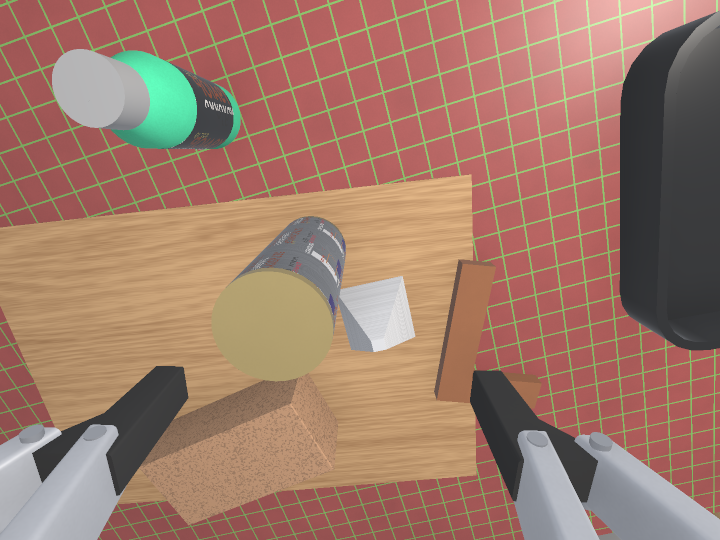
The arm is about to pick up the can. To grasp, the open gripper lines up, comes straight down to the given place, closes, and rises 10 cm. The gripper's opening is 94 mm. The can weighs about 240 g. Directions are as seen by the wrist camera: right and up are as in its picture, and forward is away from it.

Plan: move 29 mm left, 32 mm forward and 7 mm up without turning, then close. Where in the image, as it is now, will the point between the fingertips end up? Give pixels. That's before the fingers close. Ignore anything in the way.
(266, 343)

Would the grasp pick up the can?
No.
